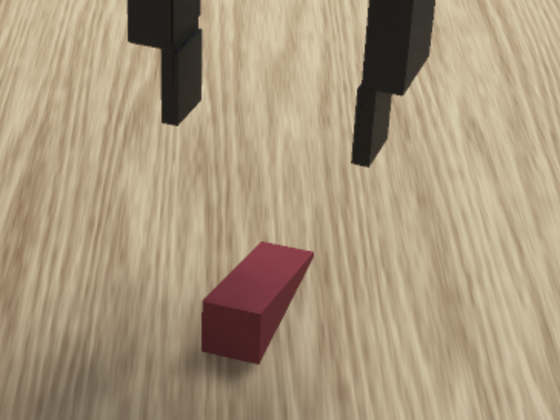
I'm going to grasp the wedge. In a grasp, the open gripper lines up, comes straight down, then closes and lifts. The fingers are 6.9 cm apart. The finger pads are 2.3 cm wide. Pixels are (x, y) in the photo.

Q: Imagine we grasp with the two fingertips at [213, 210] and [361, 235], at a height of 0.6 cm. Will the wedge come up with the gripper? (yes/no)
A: no
